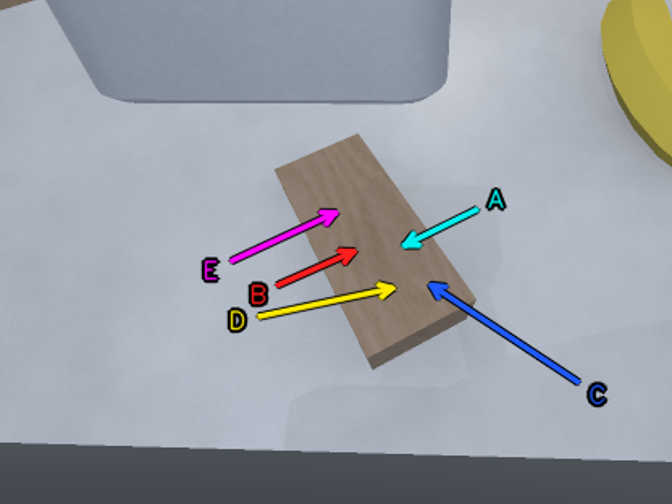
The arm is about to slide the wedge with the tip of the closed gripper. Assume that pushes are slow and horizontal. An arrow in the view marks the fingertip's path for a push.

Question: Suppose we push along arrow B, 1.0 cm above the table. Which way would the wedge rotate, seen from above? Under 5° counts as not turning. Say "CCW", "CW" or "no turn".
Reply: CW
